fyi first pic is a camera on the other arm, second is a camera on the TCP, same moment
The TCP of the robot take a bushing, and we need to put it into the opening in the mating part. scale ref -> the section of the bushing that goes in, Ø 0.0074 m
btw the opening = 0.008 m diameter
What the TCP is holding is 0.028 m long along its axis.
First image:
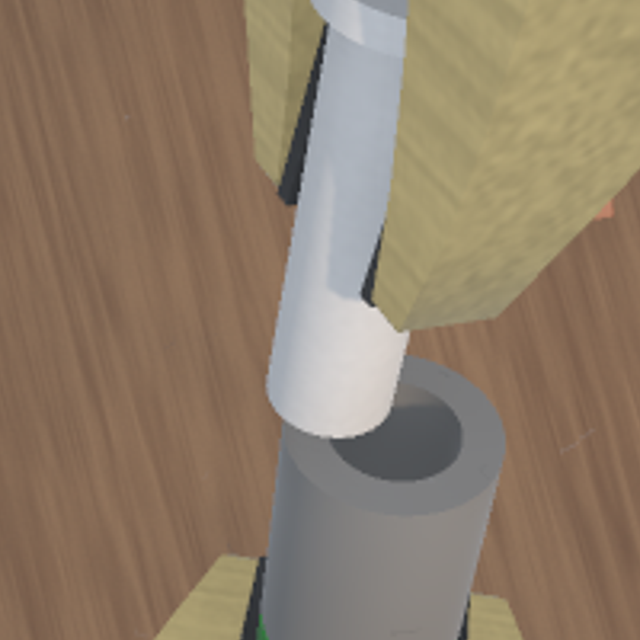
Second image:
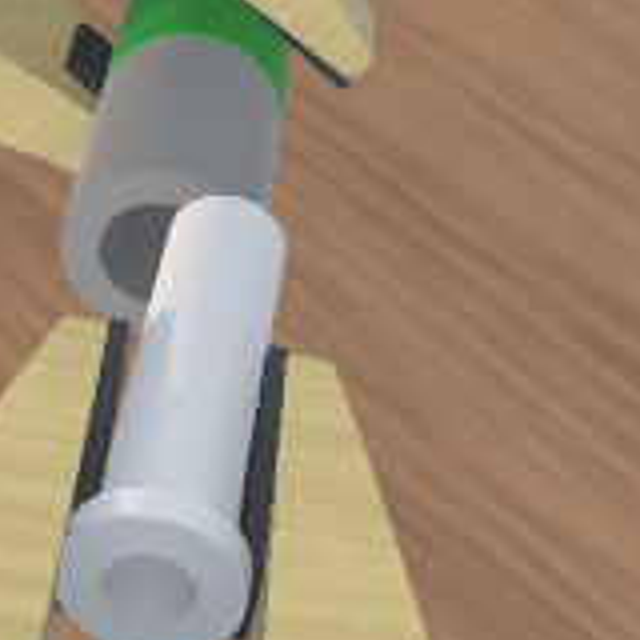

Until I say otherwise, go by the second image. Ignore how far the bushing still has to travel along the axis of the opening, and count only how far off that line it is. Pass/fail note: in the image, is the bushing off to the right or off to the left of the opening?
Off to the right

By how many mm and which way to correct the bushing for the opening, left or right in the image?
4 mm left

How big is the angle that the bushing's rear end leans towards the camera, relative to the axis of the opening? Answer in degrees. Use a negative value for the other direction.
-2

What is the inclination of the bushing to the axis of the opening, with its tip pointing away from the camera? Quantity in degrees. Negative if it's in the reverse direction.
-2

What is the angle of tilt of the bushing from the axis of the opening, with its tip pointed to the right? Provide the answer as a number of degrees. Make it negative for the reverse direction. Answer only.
2

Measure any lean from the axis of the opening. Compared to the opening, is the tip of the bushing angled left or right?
Right.

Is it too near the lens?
Yes

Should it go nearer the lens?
No
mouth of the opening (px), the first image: [395, 430]
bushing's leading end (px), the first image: [329, 390]
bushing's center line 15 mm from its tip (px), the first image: [372, 190]
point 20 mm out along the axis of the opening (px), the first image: [447, 148]
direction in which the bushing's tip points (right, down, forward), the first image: [-0.20, 0.74, 0.64]
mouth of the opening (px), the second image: [160, 254]
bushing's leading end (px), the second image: [227, 242]
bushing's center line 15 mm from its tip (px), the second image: [190, 405]
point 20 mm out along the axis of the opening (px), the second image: [113, 474]
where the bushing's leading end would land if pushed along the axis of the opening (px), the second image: [227, 239]
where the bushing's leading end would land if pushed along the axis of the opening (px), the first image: [329, 394]
